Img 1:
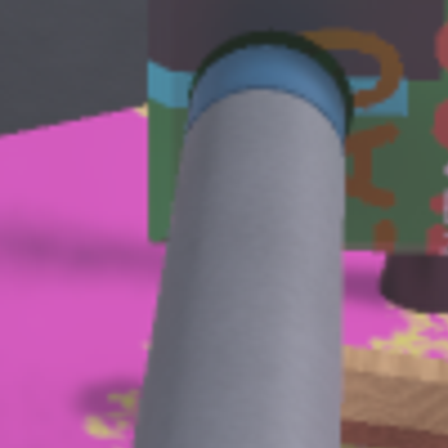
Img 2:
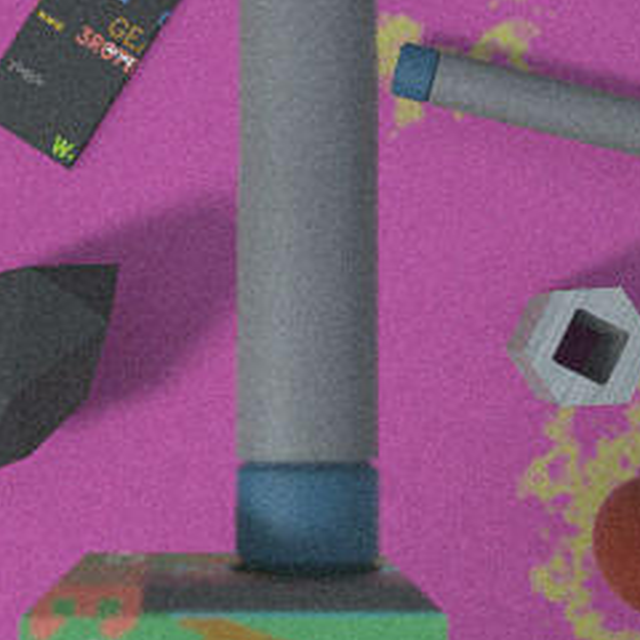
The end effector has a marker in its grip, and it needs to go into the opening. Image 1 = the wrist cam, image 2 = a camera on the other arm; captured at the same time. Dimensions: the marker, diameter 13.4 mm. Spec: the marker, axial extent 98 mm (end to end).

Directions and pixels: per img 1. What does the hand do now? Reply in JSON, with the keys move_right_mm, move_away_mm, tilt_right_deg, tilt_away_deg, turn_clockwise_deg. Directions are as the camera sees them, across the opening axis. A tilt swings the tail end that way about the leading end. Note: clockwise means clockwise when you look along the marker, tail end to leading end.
{"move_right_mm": 0.2, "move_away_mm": -0.4, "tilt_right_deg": 0, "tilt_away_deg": 0, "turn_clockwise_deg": 0}

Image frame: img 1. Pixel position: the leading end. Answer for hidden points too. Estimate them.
[267, 111]

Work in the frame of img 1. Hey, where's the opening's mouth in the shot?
[270, 106]

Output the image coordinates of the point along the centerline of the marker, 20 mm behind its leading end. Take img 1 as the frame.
[257, 224]

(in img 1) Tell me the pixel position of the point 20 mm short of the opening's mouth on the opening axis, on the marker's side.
[260, 219]

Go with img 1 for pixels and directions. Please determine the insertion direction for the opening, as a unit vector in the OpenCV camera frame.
[0.04, -0.35, 0.94]

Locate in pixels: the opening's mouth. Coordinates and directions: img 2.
[304, 567]

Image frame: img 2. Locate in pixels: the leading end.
[307, 565]

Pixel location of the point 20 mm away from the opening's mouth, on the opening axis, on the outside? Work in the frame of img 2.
[305, 350]

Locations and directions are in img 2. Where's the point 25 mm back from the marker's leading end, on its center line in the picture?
[307, 296]

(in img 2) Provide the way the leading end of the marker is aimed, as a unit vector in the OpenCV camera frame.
[0.00, 1.00, -0.10]

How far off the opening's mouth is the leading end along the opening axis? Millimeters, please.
0 mm

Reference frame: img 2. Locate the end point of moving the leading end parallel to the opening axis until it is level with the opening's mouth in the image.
[307, 566]

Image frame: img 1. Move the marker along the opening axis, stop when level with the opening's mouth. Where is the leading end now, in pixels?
[267, 110]
